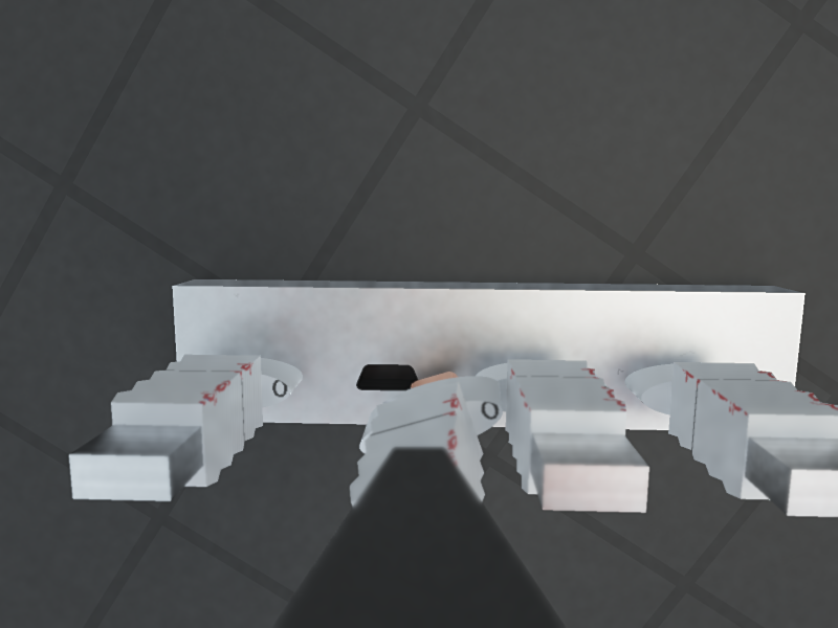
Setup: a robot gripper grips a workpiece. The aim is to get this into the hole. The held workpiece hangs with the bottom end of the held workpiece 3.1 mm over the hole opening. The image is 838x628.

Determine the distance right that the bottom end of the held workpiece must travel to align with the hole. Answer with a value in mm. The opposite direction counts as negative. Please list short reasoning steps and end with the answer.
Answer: Tip at (435, 383), hole at (388, 377)
Gap along the axis ≈ 3.1 mm
Pushed straight in, it lands at (436, 379)
Its miss has a component of 47.3 px right
Scale that way ≈ 5.45 px/mm
Offset = 47.3 / 5.45 = 8.7 mm
Answer: -8.7

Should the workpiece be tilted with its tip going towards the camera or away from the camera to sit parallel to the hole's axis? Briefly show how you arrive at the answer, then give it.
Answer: If it were straight, the workpiece would be seen about 16° from end-on
It's seen about 23° from end-on
Its rear end leans 23 - 16 = 7° away from the camera, so its tip points towards the camera
Answer: away

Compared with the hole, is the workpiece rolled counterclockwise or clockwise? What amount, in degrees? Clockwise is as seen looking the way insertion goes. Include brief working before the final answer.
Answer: Across its tip, its midline runs from (412, 390) to (459, 377)
Matched to the hole, that would run from (411, 383) to (460, 384)
So it's rolled about 19° counterclockwise
Answer: counterclockwise, 19°

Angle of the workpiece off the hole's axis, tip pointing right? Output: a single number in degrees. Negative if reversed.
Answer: 1

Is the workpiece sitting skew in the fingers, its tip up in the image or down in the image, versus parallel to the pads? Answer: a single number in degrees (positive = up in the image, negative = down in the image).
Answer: 0

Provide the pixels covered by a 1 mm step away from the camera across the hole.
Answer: 5.3

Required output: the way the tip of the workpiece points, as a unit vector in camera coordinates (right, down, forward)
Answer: [0.08, -0.28, 0.96]

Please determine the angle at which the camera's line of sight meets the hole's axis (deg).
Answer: 16°

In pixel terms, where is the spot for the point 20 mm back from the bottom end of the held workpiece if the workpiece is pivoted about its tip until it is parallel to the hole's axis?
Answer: (434, 420)
